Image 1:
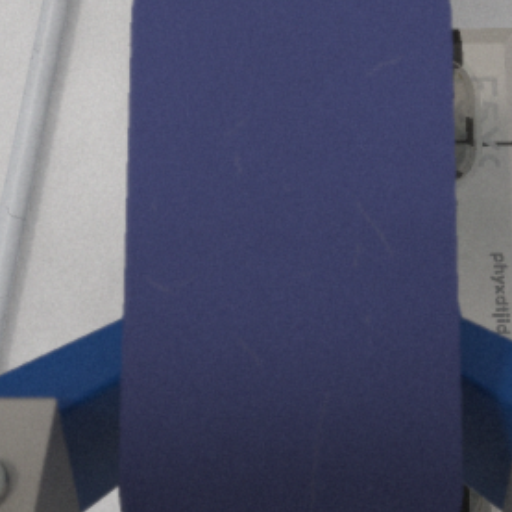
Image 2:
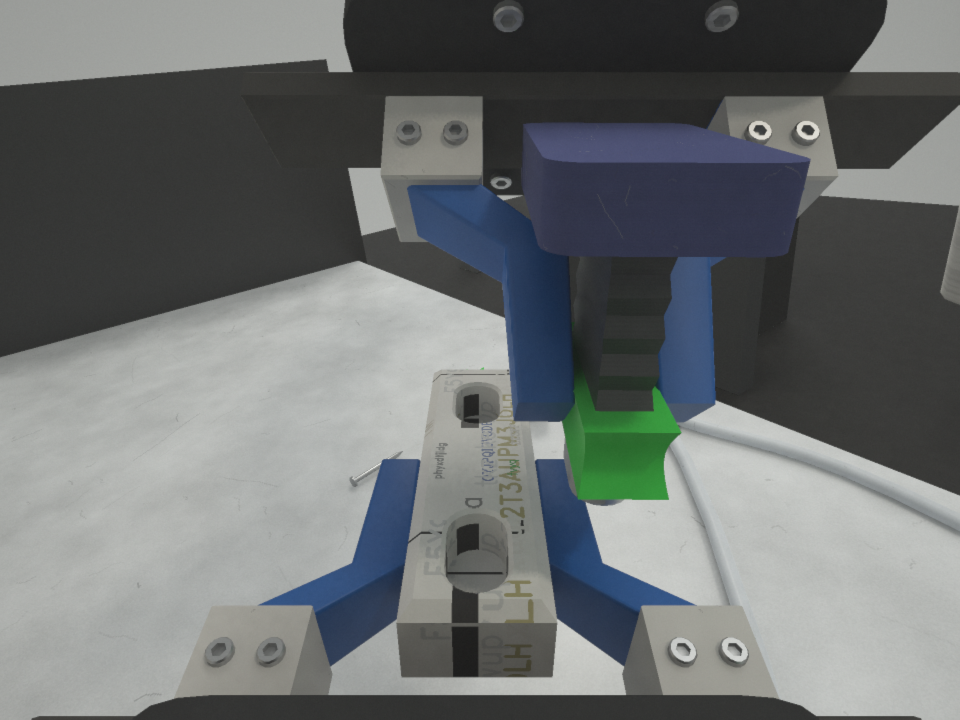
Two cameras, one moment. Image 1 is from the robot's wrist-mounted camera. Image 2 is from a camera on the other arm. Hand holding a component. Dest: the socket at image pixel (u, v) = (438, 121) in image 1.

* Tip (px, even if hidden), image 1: (293, 186)
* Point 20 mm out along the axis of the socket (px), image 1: (458, 124)
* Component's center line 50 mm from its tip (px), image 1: (291, 230)
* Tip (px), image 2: (595, 473)
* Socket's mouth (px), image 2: (476, 546)
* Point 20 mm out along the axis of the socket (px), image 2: (476, 455)
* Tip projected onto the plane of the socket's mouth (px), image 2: (590, 514)
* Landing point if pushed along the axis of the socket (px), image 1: (293, 181)
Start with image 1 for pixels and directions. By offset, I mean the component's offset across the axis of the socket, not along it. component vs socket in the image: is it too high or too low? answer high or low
low
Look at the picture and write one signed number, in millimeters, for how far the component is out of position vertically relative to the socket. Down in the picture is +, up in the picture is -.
+8.8 mm
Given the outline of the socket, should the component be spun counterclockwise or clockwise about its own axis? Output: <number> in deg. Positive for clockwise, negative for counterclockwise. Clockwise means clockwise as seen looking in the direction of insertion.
-1
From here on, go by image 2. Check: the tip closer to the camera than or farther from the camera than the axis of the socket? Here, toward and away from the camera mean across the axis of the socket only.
Farther
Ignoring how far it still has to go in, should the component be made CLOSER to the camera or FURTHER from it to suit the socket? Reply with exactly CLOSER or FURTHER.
CLOSER
